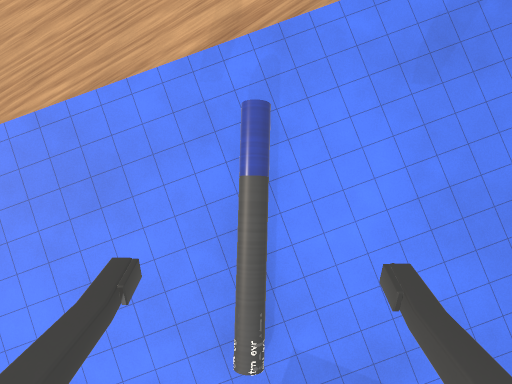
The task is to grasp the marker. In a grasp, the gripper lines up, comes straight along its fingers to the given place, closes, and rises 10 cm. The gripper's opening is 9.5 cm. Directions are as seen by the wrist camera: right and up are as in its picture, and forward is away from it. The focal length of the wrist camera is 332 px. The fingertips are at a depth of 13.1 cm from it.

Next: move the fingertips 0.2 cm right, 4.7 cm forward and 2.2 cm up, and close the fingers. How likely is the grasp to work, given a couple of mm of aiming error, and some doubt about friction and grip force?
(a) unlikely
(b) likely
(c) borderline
b
